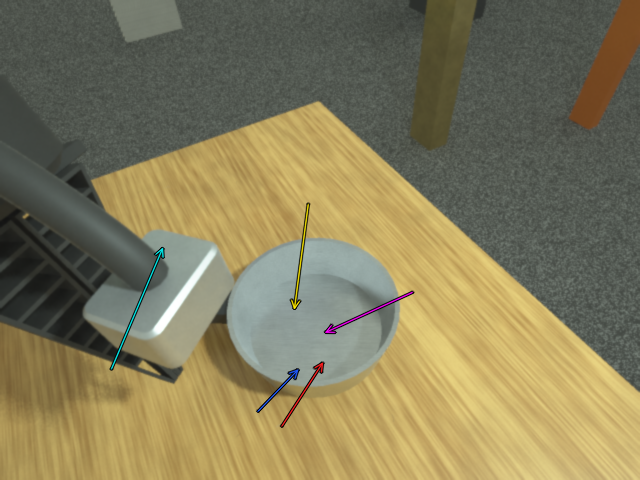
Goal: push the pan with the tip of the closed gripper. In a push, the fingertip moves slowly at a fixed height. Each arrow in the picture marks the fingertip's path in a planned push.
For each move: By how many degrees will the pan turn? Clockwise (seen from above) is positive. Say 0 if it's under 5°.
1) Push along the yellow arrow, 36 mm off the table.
0
